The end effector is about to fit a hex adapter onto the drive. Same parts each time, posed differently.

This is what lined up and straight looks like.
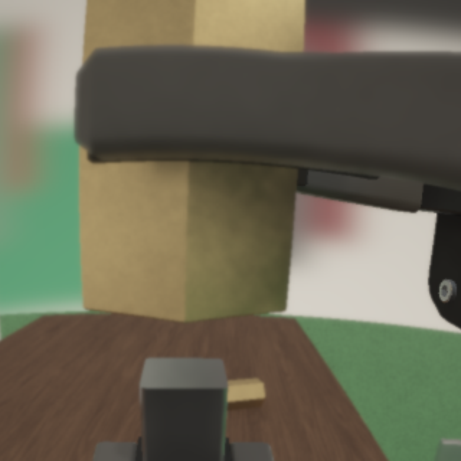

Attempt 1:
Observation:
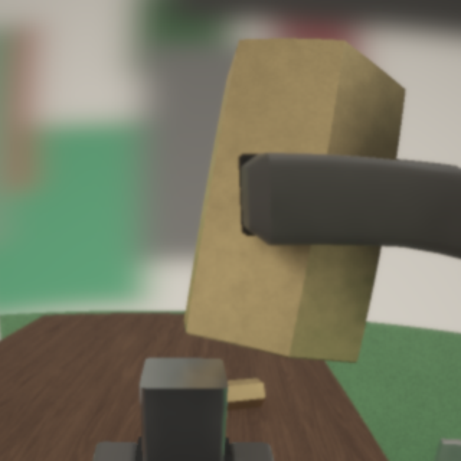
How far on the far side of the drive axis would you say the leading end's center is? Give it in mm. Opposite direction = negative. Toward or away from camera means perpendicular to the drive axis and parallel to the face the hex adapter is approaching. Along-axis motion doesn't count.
6
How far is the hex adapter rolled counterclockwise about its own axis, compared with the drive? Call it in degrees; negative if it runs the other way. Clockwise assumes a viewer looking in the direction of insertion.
1
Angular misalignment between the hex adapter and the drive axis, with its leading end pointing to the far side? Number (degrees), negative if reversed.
-9
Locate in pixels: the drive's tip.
[184, 371]

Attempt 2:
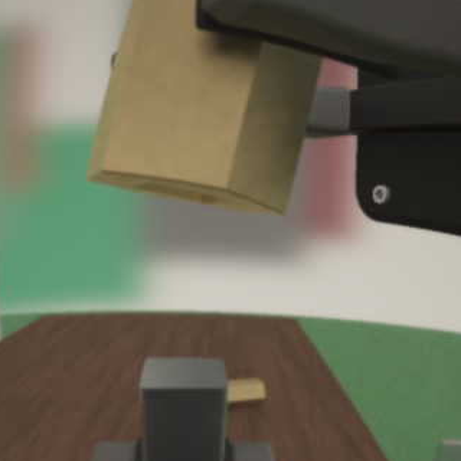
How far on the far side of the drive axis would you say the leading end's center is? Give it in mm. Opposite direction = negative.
4
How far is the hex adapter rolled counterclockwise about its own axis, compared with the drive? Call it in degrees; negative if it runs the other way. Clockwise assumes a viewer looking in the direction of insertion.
20
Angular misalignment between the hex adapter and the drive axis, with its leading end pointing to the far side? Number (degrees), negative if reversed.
-4
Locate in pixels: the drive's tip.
[184, 371]

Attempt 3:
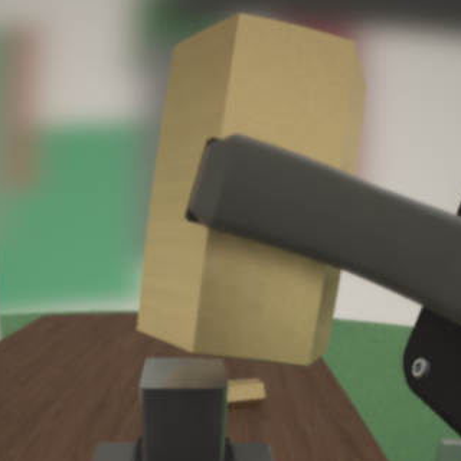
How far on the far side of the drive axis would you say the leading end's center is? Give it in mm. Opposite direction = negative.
3
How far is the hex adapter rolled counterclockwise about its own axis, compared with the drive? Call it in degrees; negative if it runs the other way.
33
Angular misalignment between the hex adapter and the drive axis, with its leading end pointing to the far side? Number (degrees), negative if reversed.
-7
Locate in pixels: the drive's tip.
[184, 371]

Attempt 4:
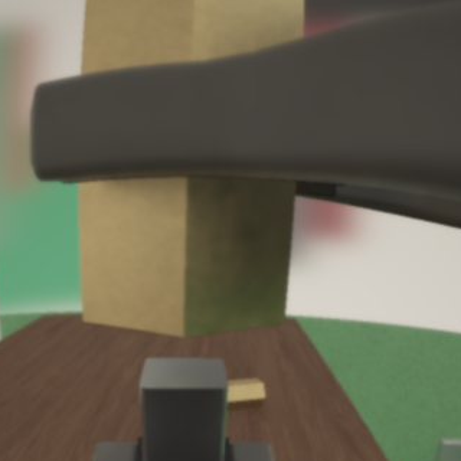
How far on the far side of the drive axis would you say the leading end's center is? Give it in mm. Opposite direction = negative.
0
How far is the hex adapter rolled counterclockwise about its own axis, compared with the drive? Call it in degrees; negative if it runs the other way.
0
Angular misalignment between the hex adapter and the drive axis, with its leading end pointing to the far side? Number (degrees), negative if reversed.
0
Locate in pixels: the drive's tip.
[184, 371]

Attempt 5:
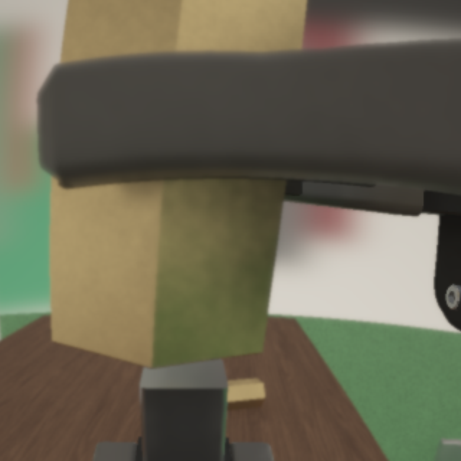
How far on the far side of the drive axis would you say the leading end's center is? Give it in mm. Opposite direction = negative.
-4
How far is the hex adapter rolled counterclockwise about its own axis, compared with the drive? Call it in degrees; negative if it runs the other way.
0
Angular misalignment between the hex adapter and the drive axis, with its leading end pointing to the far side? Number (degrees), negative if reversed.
2
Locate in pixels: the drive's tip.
[184, 371]

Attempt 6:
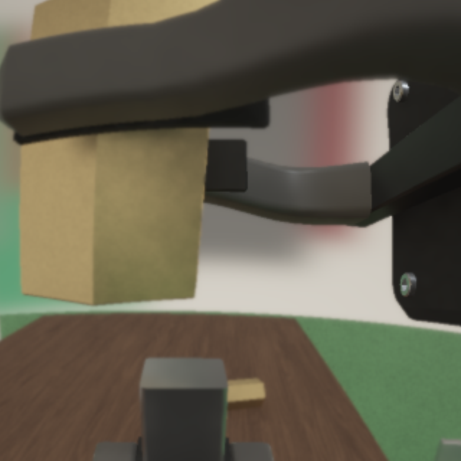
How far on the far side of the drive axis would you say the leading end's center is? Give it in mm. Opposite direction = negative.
9
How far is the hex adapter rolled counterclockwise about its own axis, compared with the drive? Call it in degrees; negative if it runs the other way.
-2
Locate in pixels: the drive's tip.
[184, 371]

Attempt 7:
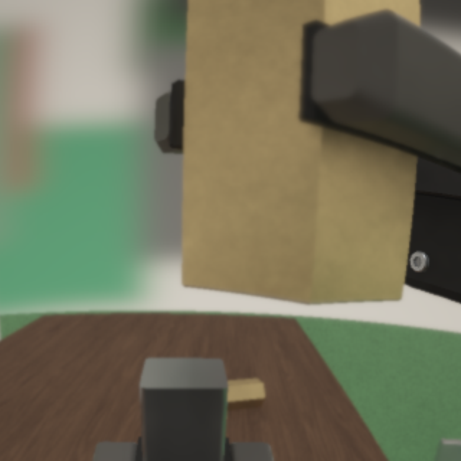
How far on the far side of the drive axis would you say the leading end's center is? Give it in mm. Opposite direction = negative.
-5
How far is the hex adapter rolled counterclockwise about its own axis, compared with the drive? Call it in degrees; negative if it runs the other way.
-3
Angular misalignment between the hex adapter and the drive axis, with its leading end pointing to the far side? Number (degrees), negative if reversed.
0
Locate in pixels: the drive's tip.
[184, 371]
